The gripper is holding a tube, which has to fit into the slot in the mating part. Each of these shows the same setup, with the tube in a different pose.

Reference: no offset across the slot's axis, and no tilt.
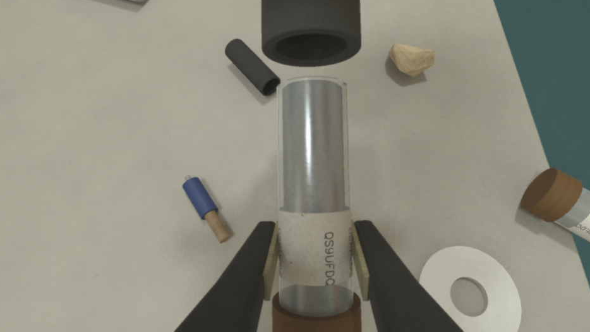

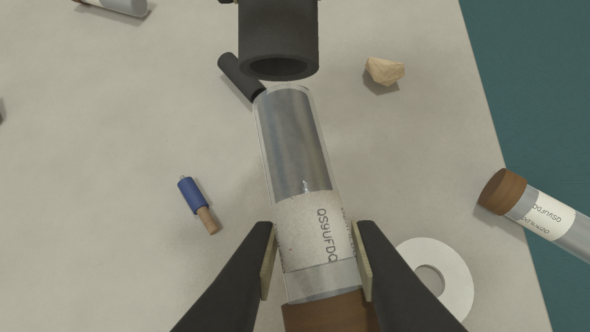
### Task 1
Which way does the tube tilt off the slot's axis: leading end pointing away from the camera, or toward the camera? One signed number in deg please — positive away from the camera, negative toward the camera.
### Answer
+19
